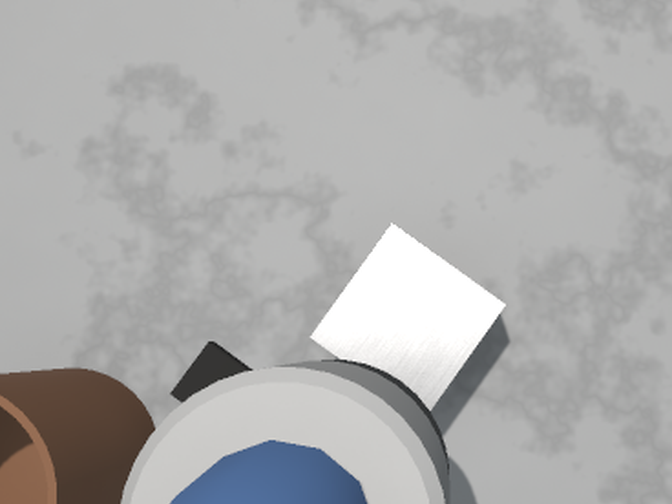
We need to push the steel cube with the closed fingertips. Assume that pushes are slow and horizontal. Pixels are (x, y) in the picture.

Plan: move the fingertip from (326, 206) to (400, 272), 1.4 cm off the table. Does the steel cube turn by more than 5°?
Yes
